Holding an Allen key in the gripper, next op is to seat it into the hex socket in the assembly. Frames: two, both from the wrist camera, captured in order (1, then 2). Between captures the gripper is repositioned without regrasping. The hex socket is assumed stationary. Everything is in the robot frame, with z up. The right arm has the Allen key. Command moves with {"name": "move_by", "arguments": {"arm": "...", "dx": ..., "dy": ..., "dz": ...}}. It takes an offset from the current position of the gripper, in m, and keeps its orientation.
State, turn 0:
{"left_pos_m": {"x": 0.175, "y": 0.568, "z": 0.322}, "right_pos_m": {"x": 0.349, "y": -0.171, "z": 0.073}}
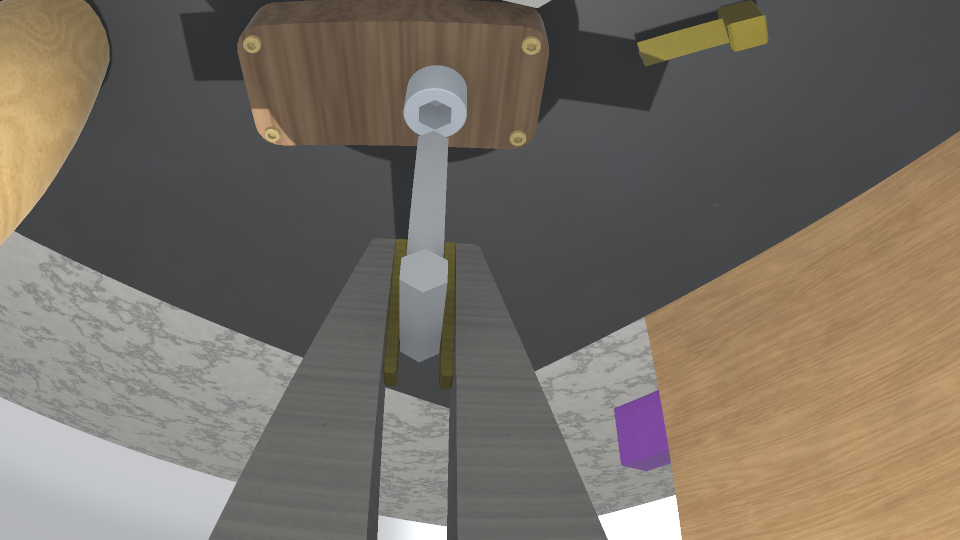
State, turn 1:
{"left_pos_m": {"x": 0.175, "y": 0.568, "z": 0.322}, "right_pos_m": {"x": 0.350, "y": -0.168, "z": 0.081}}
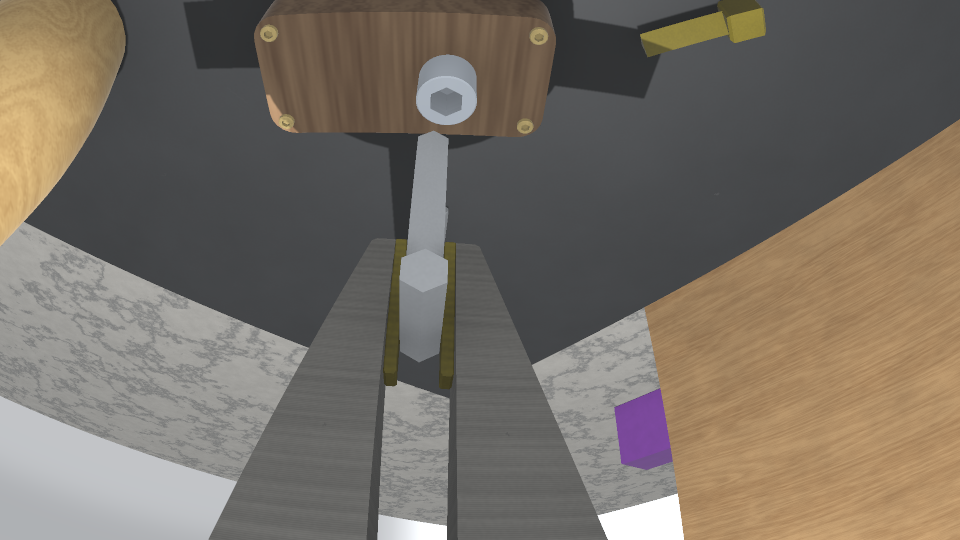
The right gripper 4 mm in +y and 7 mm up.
{"name": "move_by", "arguments": {"arm": "right", "dx": 0.000, "dy": 0.004, "dz": 0.007}}
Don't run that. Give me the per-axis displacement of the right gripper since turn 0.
{"x": 0.001, "y": 0.003, "z": 0.008}
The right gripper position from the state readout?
{"x": 0.350, "y": -0.168, "z": 0.081}
